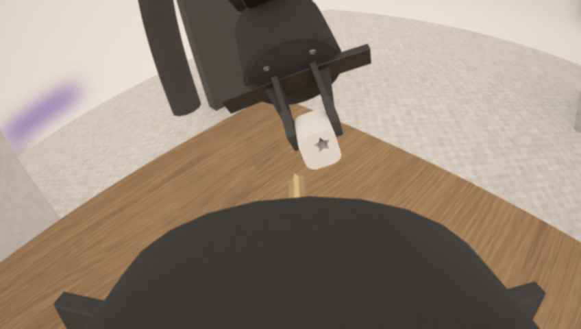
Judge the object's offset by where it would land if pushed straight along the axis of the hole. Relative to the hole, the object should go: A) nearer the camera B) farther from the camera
A

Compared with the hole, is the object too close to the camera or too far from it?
Too far

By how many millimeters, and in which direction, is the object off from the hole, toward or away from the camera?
1.6 mm away from the camera

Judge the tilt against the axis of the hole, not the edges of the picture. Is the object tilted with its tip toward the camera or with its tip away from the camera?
It's tilted 17° with its tip away from the camera.

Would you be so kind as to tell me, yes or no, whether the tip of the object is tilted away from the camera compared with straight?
Yes

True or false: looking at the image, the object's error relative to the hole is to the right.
False

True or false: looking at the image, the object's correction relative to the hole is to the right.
True

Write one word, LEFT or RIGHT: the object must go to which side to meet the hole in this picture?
RIGHT
